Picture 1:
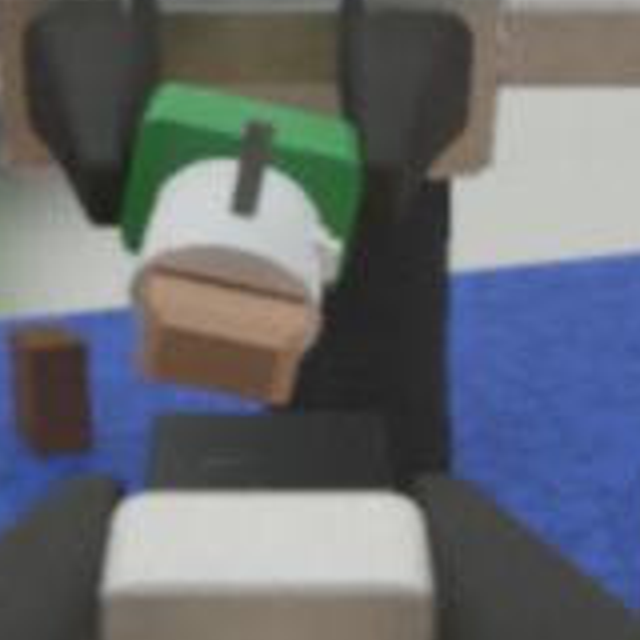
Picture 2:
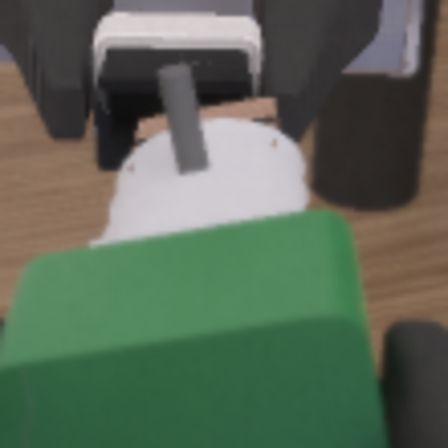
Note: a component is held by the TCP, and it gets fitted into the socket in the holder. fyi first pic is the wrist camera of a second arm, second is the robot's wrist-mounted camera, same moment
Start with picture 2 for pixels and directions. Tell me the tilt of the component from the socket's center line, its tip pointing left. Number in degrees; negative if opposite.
-1

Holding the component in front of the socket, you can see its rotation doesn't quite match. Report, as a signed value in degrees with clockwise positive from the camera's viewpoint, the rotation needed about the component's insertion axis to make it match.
+12 degrees

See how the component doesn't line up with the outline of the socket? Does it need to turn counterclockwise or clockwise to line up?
clockwise

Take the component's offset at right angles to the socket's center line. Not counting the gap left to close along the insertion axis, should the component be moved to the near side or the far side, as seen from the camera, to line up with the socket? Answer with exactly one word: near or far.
far

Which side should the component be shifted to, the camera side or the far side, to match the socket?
The far side, 3 mm.

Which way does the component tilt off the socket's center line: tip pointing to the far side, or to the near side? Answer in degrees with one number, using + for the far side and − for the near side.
-3

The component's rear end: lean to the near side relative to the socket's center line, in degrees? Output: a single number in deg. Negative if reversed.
-3

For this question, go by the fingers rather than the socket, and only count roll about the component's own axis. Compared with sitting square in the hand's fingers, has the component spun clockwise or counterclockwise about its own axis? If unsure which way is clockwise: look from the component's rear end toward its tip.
counterclockwise
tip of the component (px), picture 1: (216, 364)
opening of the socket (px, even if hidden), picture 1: (267, 474)
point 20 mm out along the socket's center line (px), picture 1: (267, 355)
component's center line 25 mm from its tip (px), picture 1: (232, 260)
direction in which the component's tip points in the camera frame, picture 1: [-0.03, 0.44, -0.90]
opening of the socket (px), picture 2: (173, 126)
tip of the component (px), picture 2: (213, 131)
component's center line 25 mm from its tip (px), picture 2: (205, 236)
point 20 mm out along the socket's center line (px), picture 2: (168, 190)
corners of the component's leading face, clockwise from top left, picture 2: (160, 115), (258, 98), (266, 146), (170, 162)
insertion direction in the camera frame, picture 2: [0.01, -0.37, 0.93]
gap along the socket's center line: 12 mm
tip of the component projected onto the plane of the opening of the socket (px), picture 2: (213, 98)
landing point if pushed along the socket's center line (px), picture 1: (211, 435)

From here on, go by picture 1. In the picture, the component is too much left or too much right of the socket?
Too much left

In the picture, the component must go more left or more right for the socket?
More right

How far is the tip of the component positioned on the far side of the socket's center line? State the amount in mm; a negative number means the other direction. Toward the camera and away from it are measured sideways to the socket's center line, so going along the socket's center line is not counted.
-3

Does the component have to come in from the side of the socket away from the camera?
No
